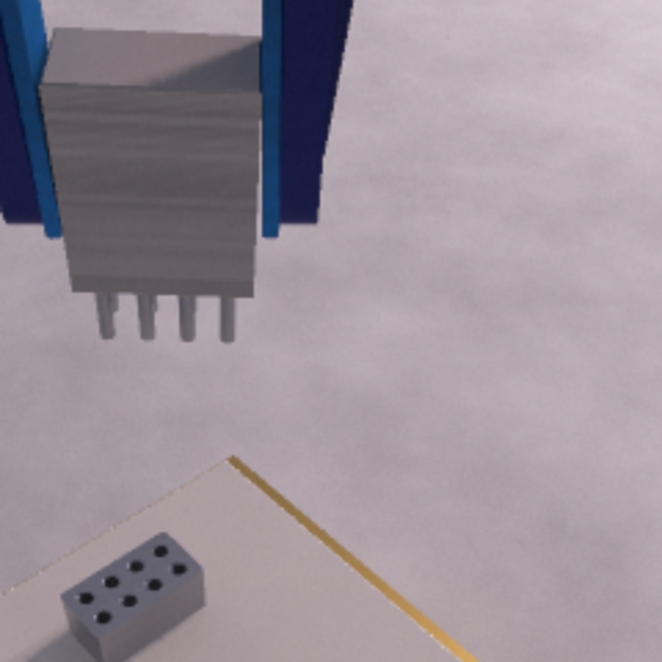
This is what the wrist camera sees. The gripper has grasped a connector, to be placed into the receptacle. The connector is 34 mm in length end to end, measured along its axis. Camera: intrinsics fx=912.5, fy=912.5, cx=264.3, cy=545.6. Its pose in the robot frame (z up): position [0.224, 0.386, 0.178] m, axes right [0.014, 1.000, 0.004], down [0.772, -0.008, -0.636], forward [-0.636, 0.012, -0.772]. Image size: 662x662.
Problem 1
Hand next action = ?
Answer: Swing the connector's top 5° further from the camera, pivoting on its leading end. Roll it 41° anticlockwise, as seen from its top. Shift the connector 10.2 mm to the left and 4.2 mm nearer to the camera. Then guide it straight in.

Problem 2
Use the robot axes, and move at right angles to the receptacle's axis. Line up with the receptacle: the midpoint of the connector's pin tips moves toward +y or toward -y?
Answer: -y

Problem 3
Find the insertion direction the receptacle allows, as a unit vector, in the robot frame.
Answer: [0.00, 0.00, -1.00]

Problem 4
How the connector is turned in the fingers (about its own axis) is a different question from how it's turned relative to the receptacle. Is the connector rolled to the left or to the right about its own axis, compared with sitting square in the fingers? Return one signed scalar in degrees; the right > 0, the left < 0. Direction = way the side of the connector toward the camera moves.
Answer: 0

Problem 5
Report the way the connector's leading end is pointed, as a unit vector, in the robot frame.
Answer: [-0.08, -0.04, -1.00]

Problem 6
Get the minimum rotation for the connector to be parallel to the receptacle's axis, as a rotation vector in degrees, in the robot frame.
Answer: [2, -5, 0]

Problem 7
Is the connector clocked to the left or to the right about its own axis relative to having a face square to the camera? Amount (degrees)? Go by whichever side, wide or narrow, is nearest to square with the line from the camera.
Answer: Left, 5°
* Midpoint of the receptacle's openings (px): [132, 582]
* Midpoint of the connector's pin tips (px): [168, 322]
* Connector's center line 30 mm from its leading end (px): [156, 97]
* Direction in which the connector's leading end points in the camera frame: [-0.05, 0.57, 0.82]
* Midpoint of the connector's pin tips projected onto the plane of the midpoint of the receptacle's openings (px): [190, 554]
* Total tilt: 5°
